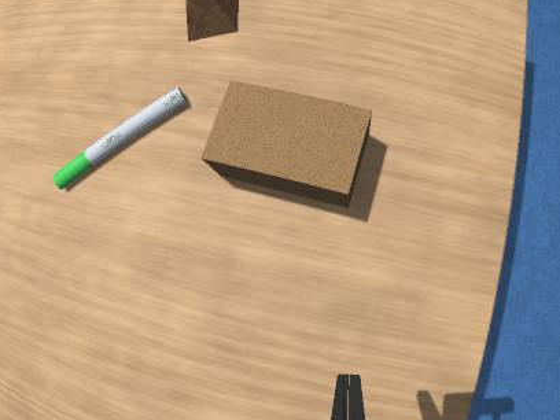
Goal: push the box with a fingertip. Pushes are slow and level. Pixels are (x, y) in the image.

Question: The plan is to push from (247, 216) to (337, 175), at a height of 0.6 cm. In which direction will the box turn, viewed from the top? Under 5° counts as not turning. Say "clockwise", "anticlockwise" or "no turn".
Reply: anticlockwise

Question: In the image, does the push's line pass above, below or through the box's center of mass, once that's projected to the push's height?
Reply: Below it

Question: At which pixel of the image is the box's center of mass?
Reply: (289, 144)
